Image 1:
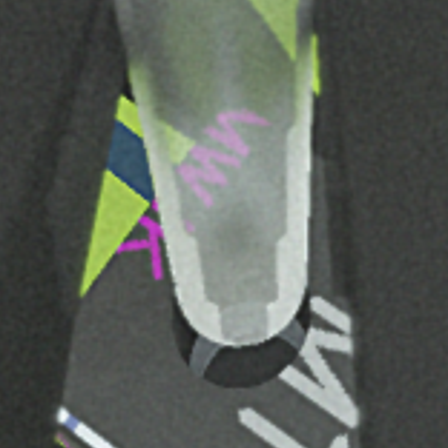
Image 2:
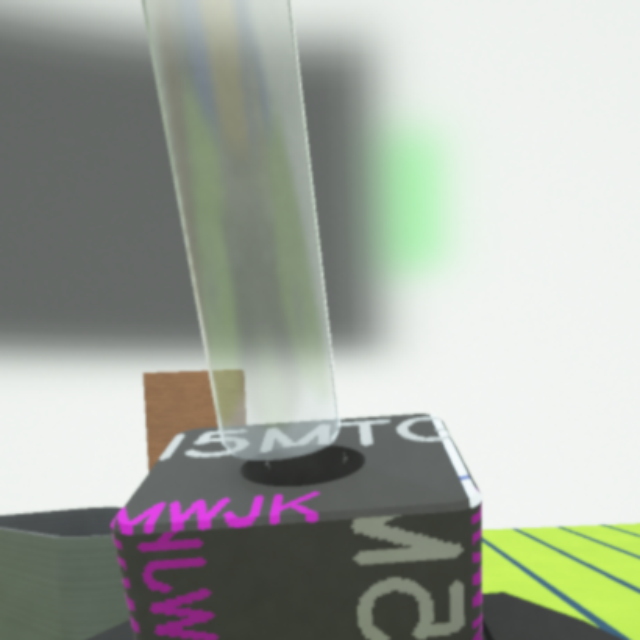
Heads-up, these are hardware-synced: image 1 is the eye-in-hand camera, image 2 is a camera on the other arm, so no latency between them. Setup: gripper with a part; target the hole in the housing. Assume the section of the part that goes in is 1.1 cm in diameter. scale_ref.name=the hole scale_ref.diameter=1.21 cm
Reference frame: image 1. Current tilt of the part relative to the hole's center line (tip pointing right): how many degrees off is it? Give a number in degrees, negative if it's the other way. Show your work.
Tip at [241, 281]
30 mm back along its center line: [229, 139]
If it were straight, that would be at [219, 152]
The difference has a component of 11.8 px right
At about 14.98 px/mm, that's 11.8 / 14.98 = 0.8 mm
Its tail end leans asin(0.8 / 30) = 2° that way, so its tip points left
Final answer: -2
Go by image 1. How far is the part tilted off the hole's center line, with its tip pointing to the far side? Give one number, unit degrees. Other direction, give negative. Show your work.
If it were straight, the part would be seen about 16° from end-on
It's seen about 17° from end-on
Its tail end leans 17 - 16 = 1° to the far side, so its tip points to the near side
Final answer: -1
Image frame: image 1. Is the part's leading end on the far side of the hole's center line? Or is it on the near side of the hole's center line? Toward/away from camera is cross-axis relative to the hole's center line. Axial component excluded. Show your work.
Image 1: tip at [241, 281], hole at [241, 312]
Image 2: tip at [282, 442], hole at [303, 463]
Let g be the gap along the axis, d the offset away from image 1's camera, and s the offset to the right in image 1
s ≈ 0.5 mm
In image 1 it looks 2.4 mm out along the axis: 0.25 g + 0.97 d - 0.01 s = 2.4
In image 2 it looks 2.2 mm out along the axis: 0.95 g - 0.21 d + 0.24 s = 2.2
Solving: g = 2.6 mm, d = 1.8 mm
Final answer: Far side
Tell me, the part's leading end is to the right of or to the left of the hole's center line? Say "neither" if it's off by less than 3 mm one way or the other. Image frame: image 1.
neither
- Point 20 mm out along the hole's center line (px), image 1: [228, 239]
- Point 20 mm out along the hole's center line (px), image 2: [281, 243]
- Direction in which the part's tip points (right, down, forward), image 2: [0.09, 0.93, 0.36]
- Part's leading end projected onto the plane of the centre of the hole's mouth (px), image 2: [285, 468]
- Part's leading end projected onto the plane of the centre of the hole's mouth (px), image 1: [243, 289]
